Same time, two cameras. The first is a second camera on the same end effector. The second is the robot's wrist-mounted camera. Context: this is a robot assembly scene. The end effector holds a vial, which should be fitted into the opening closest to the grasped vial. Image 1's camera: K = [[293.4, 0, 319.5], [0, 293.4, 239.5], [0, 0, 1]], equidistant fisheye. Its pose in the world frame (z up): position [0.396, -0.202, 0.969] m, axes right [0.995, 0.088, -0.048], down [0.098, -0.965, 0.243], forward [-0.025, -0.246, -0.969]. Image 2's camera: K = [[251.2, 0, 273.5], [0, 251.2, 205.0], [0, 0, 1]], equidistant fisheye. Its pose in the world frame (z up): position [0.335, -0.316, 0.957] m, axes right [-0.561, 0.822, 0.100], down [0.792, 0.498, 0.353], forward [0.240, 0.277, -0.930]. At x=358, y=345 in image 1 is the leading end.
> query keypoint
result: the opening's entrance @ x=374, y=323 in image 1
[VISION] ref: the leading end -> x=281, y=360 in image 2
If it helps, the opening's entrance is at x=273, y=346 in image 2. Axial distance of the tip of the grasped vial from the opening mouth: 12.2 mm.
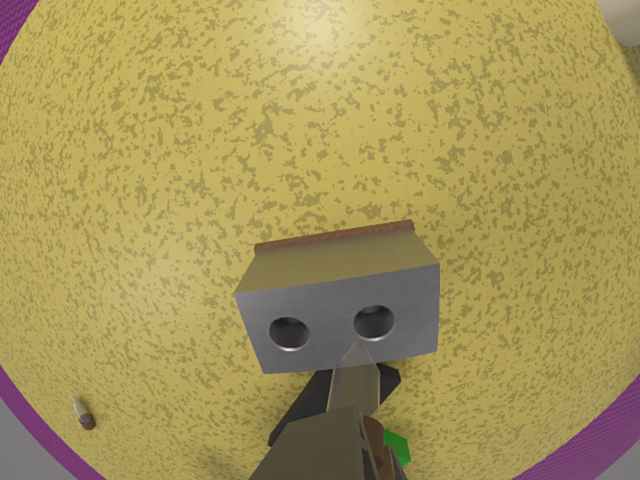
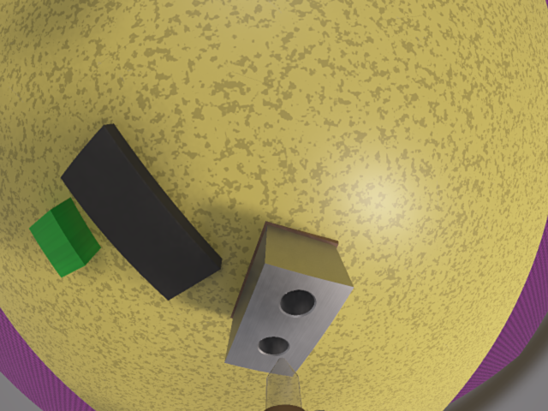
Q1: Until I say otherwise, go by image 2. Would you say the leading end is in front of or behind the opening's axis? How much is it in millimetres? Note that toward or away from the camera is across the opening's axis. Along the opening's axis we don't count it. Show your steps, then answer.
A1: Image 2: leading end at x=281, y=360, opening at x=273, y=346
Image 1: leading end at x=358, y=345, opening at x=374, y=323
Let g be the gap along the axis, d the offset away from image 2's camera, and s the offset to the right in image 2
s ≈ 3.8 mm
In image 2 it looks 6.1 mm out along the axis: 0.78 g + 0.63 d - 0.01 s = 6.1
In image 1 it looks -6.1 mm across the axis (right is positive): 0.96 d - 0.26 s = -6.1
Solving: g = 12.2 mm, d = -5.3 mm
=> In front, 5.3 mm

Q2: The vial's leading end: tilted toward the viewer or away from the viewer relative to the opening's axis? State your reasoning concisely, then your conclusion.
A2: If it were straight, the vial would be seen about 54° from end-on
It's seen about 46° from end-on
Its tail end leans 54 - 46 = 8° toward the viewer, so its leading end points away from the viewer
=> Away
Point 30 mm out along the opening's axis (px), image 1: x=387, y=389
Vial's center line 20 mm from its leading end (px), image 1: x=354, y=397
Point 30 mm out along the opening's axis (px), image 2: x=273, y=400
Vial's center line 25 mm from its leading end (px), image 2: x=283, y=405
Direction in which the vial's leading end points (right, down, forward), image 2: [0.00, -0.18, 0.98]
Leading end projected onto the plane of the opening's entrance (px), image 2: x=281, y=340
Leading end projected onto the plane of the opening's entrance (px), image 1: x=355, y=322
